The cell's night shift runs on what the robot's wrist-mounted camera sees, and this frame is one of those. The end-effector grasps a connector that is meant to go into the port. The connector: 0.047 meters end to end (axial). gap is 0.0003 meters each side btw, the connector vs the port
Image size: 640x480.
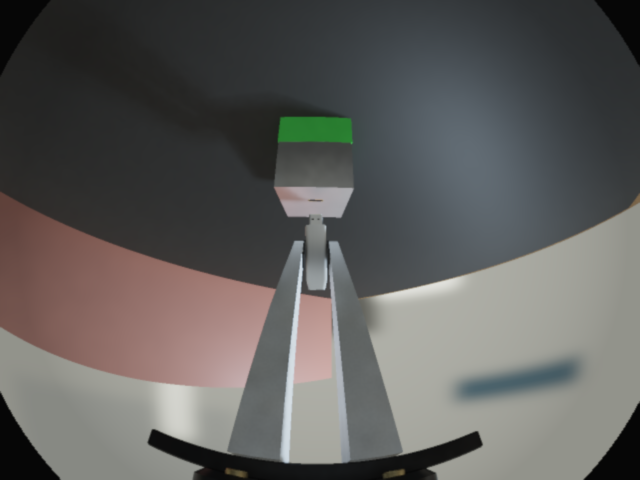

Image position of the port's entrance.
[315, 200]
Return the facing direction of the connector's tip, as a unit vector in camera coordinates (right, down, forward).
[-0.02, -0.99, 0.13]
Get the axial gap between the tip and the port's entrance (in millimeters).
8.6
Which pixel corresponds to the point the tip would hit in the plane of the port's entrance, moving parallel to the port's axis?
[315, 201]
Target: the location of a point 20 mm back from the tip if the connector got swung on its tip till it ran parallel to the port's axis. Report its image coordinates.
[315, 245]
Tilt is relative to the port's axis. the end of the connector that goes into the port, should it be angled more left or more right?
right
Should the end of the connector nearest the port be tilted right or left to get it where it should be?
right
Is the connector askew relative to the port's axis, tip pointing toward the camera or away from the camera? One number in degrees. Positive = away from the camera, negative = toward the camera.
-2.4
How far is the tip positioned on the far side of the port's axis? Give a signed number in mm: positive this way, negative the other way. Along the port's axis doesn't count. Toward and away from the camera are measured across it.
1.8
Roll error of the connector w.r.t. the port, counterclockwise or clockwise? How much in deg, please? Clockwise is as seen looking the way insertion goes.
Can't tell exactly from this view: somewhere between 17.0° clockwise and 19.0° counterclockwise. I'd look again from closer, or from another side.
